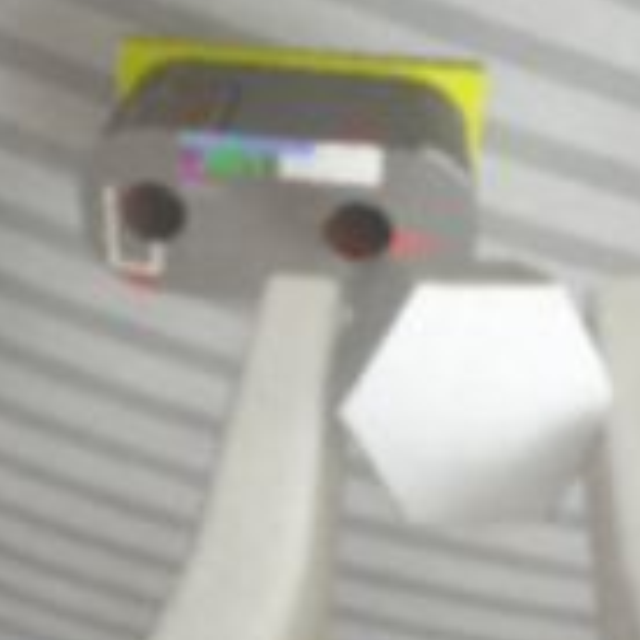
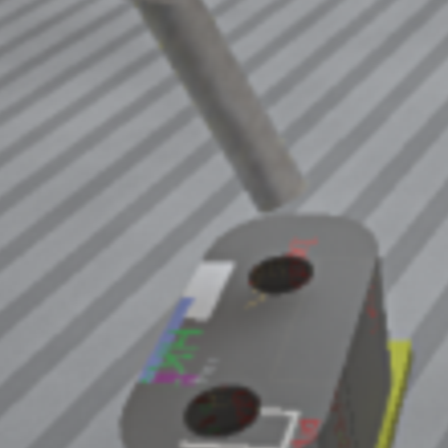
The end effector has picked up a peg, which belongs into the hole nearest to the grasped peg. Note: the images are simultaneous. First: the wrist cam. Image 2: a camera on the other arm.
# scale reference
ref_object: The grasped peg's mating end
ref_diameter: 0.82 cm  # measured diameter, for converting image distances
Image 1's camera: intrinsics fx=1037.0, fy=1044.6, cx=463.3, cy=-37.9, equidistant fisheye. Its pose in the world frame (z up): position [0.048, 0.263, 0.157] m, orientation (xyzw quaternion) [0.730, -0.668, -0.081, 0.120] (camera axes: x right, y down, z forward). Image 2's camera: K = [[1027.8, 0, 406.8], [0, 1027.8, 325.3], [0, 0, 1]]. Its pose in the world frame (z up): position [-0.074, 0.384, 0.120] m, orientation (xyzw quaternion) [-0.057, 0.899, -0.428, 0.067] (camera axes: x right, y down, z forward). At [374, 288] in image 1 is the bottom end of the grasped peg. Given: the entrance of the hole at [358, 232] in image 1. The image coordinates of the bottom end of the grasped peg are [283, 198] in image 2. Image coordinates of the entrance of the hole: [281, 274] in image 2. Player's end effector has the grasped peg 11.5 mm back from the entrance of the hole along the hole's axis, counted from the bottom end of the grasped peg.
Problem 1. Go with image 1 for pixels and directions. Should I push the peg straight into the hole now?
Not yet. Tilt the peg's tail end 9° left and 25° away from the camera, pivoting on its tip. Move the peg 3 mm left and 1 mm toward the camera. Then guide it straight in.
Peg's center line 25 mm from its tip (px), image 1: [409, 326]
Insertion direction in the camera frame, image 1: [-0.04, -0.28, 0.96]
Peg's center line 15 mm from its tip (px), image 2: [229, 106]
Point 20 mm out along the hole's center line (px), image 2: [259, 156]
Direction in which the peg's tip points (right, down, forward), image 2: [0.46, 0.81, 0.37]
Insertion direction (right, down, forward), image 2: [0.07, 0.78, 0.62]
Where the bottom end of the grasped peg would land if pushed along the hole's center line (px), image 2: [295, 263]
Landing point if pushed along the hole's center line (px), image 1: [377, 242]
